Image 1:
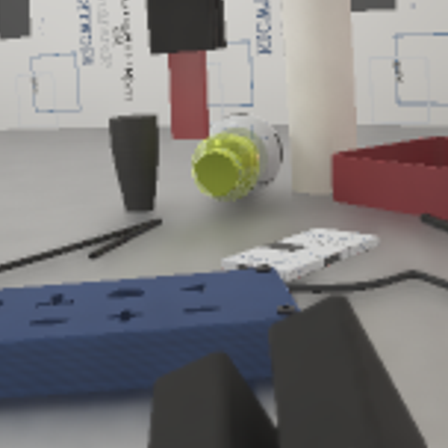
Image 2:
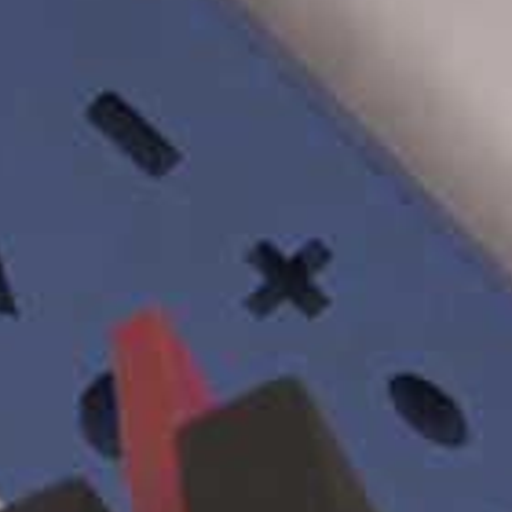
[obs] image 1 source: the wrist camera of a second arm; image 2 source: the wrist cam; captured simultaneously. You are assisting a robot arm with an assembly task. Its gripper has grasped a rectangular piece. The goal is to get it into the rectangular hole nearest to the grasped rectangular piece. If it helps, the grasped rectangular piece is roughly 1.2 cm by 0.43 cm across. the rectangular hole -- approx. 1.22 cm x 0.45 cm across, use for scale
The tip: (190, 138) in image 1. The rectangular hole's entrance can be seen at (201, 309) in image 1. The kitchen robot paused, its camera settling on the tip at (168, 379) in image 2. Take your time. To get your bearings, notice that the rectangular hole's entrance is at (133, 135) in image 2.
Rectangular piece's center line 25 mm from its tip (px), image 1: (187, 61)
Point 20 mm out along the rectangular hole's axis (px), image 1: (197, 252)
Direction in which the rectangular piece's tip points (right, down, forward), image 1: [0.04, 0.96, 0.28]
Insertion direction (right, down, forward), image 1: [0.06, 0.97, 0.23]
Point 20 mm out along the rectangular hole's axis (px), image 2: (138, 201)
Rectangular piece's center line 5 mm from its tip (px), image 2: (173, 409)
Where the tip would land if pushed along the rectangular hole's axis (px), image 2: (141, 126)
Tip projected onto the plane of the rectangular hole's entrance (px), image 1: (202, 311)

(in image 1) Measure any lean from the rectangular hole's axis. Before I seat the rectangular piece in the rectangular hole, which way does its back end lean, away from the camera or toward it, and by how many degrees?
Toward the camera, by 3 degrees.

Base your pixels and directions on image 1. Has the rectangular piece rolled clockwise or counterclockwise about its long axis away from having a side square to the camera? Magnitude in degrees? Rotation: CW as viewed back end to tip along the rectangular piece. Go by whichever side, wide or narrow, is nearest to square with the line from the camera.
Unclear from this view: somewhere between 24 degrees clockwise and 14 degrees counterclockwise. I'd look again from closer, or from another side.

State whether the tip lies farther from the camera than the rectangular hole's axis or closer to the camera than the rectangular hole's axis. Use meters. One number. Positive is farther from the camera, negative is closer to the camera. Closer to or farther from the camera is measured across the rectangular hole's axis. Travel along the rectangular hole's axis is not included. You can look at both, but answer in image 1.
-0.001

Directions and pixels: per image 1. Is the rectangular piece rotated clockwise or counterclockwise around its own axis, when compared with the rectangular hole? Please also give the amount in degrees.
Clockwise, 17 degrees

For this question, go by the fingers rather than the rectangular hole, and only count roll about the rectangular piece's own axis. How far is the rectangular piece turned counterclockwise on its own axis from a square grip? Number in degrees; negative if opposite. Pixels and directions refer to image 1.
0
